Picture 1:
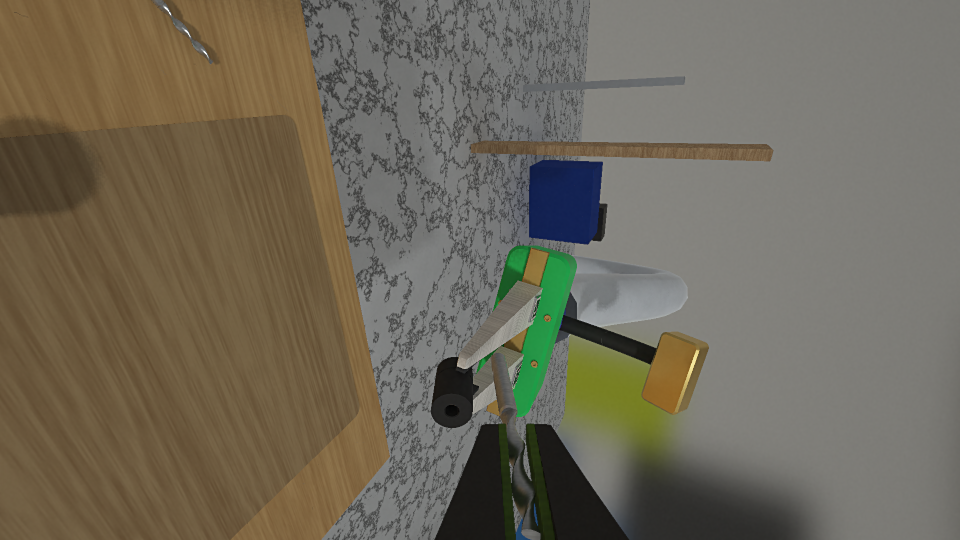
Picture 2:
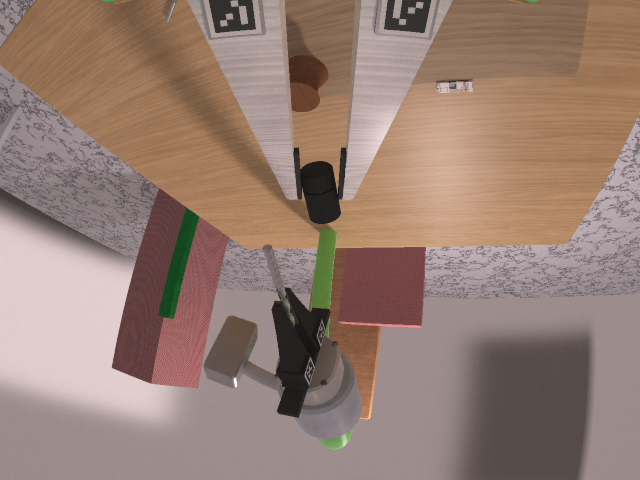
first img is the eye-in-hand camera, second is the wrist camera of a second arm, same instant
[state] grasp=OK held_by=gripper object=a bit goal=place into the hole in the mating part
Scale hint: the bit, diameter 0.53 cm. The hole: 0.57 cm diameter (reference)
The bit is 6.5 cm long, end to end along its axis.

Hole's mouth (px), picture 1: (451, 411)
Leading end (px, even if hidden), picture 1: (497, 358)
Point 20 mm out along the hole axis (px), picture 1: (449, 450)
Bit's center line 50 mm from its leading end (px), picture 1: (520, 474)
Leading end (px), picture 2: (266, 246)
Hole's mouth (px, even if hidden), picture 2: (325, 214)
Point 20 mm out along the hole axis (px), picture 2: (331, 243)
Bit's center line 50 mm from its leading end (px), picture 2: (287, 310)
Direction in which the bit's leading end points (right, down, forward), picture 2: [-0.16, -0.80, -0.58]
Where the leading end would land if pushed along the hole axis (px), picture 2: (262, 234)
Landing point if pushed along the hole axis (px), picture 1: (496, 346)
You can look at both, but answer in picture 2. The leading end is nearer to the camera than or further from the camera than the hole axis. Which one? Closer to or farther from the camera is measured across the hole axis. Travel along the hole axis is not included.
Nearer
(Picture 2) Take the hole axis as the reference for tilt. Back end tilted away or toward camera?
toward
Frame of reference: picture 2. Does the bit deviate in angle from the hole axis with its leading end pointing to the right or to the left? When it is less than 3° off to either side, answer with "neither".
neither
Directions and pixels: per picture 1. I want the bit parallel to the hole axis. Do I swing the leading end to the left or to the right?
Right
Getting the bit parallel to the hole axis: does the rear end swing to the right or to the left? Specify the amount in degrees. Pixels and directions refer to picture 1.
Left, 3°
